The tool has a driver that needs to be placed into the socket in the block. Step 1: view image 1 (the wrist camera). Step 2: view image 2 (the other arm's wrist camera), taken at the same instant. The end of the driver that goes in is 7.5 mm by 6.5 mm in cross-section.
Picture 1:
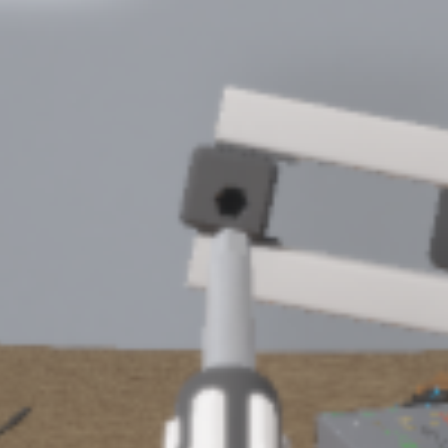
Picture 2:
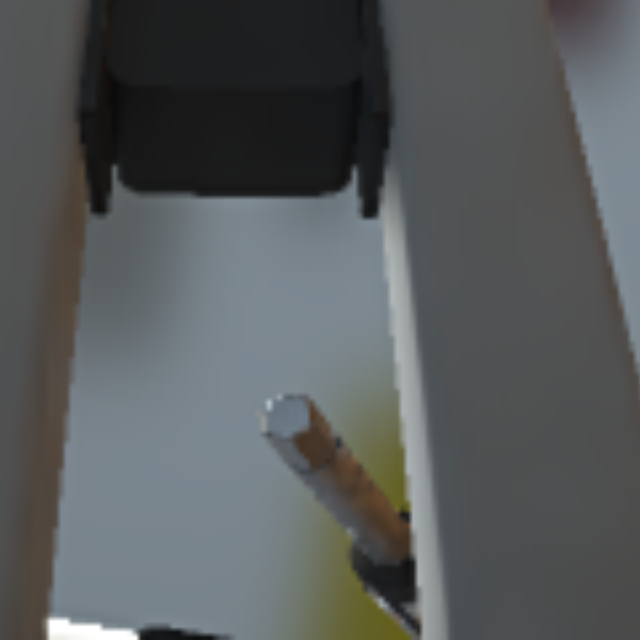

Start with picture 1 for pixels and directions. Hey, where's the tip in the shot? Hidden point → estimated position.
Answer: (231, 245)
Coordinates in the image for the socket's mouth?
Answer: (232, 203)
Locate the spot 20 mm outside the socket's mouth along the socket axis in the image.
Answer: (235, 209)
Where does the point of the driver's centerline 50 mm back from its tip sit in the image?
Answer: (228, 404)
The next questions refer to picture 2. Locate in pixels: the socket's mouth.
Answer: (259, 126)
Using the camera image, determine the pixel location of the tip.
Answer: (286, 416)
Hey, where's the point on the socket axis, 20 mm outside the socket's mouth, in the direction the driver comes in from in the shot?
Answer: (257, 249)
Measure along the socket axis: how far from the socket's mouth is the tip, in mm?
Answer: 61.6 mm
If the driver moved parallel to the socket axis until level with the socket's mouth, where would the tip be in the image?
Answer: (304, 113)
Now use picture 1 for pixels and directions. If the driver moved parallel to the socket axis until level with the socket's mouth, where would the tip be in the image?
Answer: (222, 218)
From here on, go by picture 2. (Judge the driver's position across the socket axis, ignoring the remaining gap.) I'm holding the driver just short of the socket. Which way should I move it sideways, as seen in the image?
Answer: Left.
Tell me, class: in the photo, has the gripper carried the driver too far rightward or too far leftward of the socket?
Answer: It has carried it too far rightward.
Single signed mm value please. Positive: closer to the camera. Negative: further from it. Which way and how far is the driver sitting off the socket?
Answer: -1.8
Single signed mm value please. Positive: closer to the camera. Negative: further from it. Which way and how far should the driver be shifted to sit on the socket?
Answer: 1.8
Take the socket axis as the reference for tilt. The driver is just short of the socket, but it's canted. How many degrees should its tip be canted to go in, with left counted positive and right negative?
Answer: -20°
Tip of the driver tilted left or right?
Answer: Left
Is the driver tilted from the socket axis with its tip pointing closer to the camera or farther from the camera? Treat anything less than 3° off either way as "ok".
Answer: ok
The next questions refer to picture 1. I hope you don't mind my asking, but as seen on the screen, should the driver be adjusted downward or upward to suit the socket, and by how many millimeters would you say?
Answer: Upward, 3.5 mm
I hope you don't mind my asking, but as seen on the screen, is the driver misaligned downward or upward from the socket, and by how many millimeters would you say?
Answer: Downward, 3.5 mm
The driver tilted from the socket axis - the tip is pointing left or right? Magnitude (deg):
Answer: right, 2°
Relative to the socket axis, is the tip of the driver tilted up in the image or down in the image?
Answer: up
